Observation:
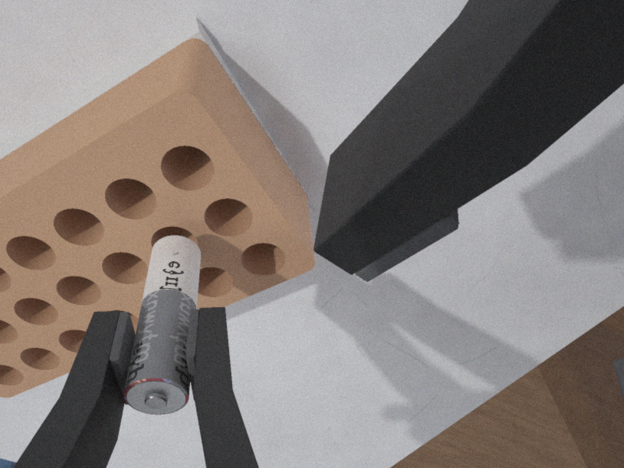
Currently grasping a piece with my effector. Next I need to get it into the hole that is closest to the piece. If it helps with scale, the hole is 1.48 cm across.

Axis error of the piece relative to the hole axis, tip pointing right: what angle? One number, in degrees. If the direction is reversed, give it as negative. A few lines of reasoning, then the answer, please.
Tip at [176, 253]
50 mm back along its center line: [156, 398]
If it were straight, that would be at [151, 402]
The difference has a component of 4.2 px right
At about 4.55 px/mm, that's 4.2 / 4.55 = 0.9 mm
Its back end leans asin(0.9 / 50) = 1° that way, so its tip points left
So: -1
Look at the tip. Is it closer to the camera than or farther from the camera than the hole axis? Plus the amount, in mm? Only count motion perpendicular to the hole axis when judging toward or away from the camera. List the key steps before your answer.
Tip at [176, 253], hole at [174, 244]
Gap along the axis ≈ 9.6 mm
Pushed straight in, it lands at [180, 232]
Its miss has a component of 12.7 px closer to the camera
Scale that way ≈ 2.37 px/mm
Offset = 12.7 / 2.37 = 5.4 mm
So: 5.4 mm closer
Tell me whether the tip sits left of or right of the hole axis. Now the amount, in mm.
1.1 mm right
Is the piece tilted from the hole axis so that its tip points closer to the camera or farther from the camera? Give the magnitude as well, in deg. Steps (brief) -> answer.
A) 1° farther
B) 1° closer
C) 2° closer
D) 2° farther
Tip at [176, 253]
50 mm back along its center line: [156, 398]
If it were straight, that would be at [151, 402]
The difference has a component of 4.5 px closer to the camera
At about 2.38 px/mm, that's 4.5 / 2.38 = 1.9 mm
Its back end leans asin(1.9 / 50) = 2° that way, so its tip points farther from the camera
So: D
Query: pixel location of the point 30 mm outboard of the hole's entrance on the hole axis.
[161, 316]
